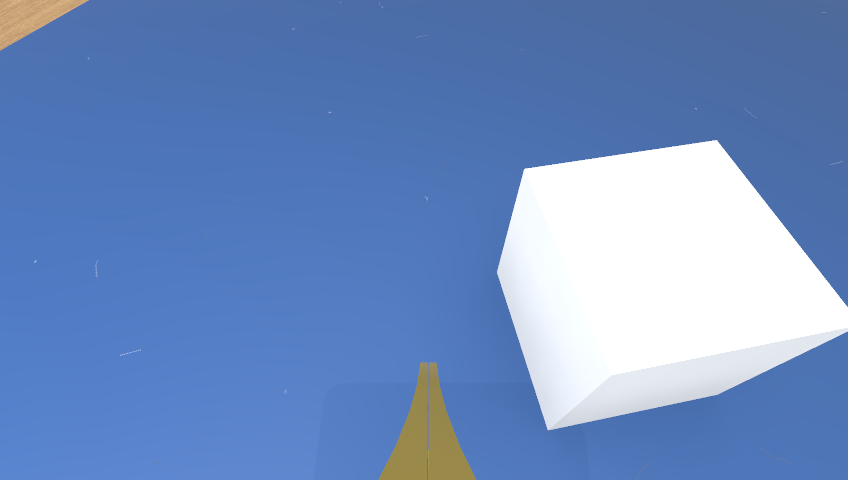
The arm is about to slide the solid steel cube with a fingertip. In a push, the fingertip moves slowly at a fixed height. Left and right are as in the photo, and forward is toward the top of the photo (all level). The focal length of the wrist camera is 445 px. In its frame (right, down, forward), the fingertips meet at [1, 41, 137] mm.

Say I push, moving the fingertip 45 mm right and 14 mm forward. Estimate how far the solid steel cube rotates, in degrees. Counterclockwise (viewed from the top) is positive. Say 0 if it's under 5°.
0

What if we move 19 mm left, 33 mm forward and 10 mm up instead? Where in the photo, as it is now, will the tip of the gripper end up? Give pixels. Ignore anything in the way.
[370, 264]

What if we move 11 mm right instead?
[464, 373]

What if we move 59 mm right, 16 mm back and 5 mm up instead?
[640, 425]

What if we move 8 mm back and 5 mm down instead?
[428, 405]
